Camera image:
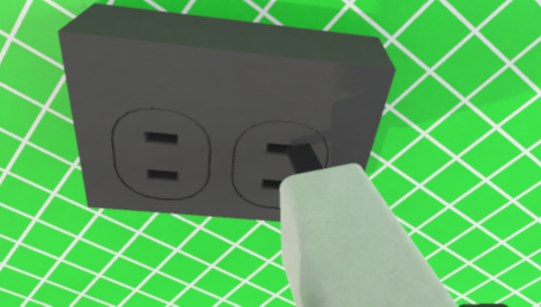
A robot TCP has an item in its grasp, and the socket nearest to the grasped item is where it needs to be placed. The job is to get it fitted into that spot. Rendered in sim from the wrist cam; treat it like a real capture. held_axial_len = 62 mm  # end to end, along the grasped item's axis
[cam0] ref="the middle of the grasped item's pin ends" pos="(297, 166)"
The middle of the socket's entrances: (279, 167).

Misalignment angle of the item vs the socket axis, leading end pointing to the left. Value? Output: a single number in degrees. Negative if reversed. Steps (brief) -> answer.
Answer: Leading end at (297, 166)
30 mm back along its center line: (341, 260)
If it were straight, that would be at (302, 272)
The difference has a component of 38.9 px to the right
At about 5.07 px/mm, that's 38.9 / 5.07 = 7.7 mm
Its tail end leans asin(7.7 / 30) = 15° that way, so its leading end points to the left
Answer: +15
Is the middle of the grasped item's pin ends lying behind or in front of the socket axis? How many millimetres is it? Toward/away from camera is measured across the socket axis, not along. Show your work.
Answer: Leading end at (297, 166), socket at (279, 167)
Gap along the axis ≈ 1.3 mm
Pushed straight in, it lands at (297, 162)
Its miss has a component of 4.6 px toward the viewer
Scale that way ≈ 2.83 px/mm
Offset = 4.6 / 2.83 = 1.6 mm
Answer: 1.6 mm in front
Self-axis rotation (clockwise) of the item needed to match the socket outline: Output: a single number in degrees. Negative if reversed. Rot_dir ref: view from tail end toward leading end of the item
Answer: +8
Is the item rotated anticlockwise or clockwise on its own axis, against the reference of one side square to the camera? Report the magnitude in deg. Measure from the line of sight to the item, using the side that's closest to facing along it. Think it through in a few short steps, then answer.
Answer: Across its leading end, its midline runs from (285, 168) to (308, 164)
Square to the camera, that would run from (286, 171) to (308, 161)
So it's rolled about 20° clockwise
Answer: 20 degrees clockwise
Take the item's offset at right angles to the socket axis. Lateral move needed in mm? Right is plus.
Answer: -4.8 mm
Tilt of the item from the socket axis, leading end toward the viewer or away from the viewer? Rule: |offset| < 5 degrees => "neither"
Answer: neither
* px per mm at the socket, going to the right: 3.7
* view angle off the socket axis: 43 degrees
